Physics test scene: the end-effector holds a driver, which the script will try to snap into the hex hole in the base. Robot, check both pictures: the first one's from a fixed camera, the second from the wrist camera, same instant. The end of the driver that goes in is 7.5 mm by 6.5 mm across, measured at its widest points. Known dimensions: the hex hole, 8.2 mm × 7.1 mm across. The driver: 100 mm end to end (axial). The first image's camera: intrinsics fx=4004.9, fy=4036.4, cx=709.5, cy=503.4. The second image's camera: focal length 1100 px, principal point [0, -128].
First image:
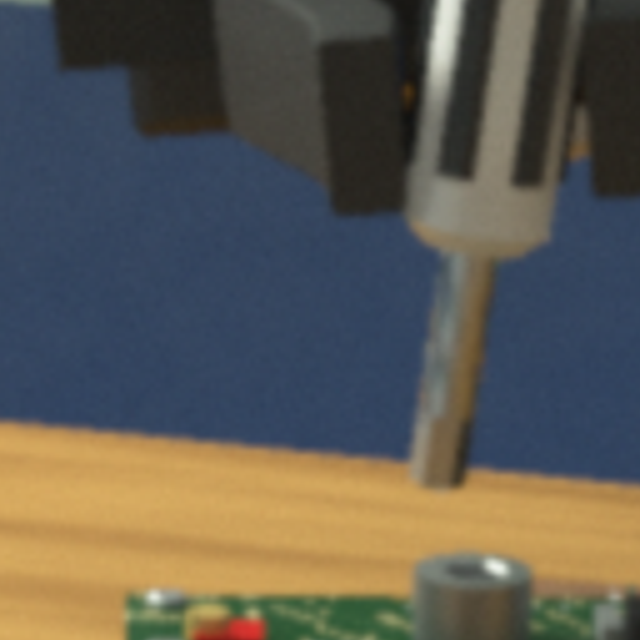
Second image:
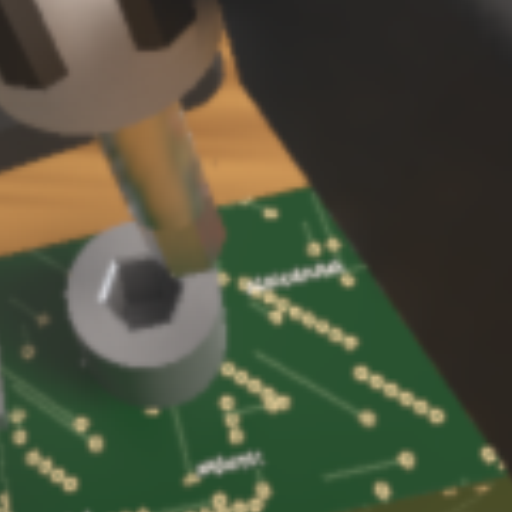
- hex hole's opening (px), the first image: [473, 569]
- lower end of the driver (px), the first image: [436, 485]
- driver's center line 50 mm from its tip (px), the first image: [492, 111]
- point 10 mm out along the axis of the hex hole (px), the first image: [476, 496]
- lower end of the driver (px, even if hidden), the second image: [187, 244]
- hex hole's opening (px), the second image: [142, 290]
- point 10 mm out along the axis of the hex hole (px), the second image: [131, 241]
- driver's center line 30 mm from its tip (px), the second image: [113, 62]
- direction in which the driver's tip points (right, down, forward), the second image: [0.30, 0.69, 0.65]
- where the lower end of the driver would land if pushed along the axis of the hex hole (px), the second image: [196, 298]
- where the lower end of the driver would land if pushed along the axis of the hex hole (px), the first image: [433, 564]
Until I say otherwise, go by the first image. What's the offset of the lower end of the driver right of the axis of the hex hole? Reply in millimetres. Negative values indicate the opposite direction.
-5.3
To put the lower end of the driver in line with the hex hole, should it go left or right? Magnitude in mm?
right, 5.3 mm
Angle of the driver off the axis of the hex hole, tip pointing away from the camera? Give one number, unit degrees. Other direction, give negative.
-0.8
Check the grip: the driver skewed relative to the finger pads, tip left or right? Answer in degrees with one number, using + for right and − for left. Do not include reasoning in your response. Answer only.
-13.0
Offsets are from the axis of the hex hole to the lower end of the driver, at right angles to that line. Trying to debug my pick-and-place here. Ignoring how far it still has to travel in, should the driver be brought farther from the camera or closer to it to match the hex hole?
Closer
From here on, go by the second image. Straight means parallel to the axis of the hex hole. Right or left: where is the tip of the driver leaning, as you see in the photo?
right
